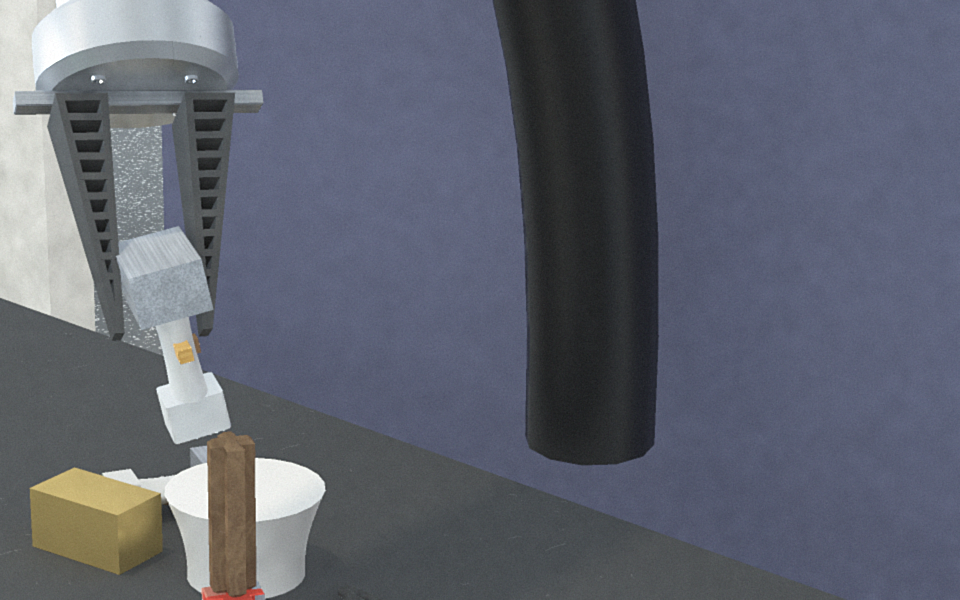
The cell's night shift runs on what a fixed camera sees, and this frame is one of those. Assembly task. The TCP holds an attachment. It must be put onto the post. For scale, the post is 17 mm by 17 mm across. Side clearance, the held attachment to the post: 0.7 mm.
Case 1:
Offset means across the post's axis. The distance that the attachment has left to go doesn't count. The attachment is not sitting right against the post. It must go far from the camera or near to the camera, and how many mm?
Far from the camera, by 7 mm.

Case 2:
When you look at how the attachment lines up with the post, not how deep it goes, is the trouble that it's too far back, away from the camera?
No

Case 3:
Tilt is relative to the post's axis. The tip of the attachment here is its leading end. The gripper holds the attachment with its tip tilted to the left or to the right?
The tip is tilted to the right.

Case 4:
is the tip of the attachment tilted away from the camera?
yes

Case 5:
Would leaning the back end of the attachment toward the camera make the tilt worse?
Yes

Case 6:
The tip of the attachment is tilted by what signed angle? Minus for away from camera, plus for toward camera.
-3°

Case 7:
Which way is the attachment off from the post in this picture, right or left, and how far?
Left, 12 mm

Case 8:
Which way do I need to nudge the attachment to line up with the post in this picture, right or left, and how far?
Right, 12 mm
